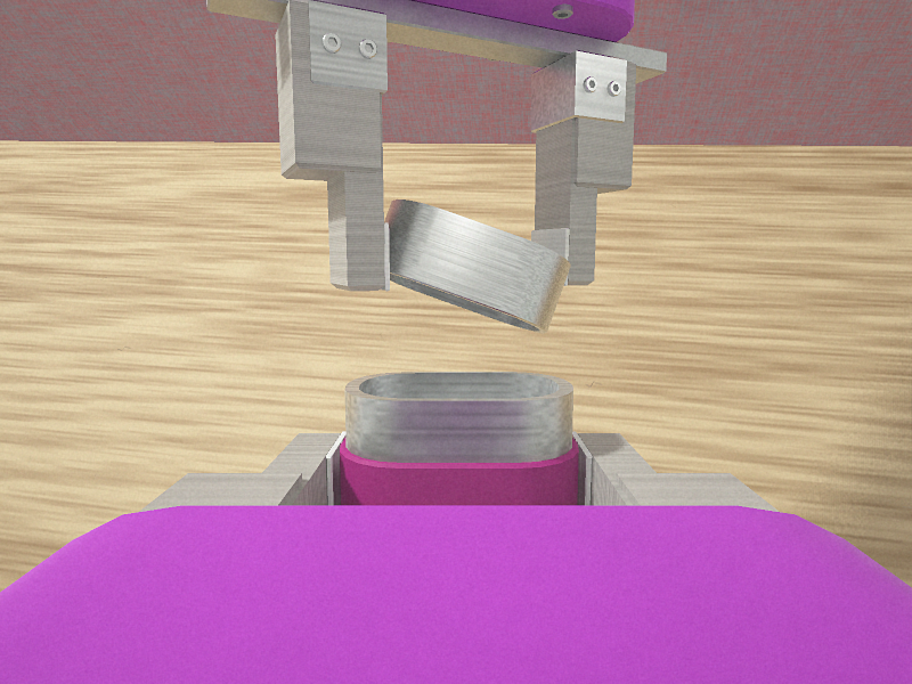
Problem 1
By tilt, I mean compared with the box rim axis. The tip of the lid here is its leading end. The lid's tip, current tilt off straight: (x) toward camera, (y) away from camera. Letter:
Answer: x

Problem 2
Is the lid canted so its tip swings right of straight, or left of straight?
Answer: Left

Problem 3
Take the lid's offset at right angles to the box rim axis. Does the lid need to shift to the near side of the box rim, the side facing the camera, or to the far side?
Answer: near

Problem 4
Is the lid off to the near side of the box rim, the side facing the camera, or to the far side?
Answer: far

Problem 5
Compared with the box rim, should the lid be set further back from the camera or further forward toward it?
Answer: Further forward
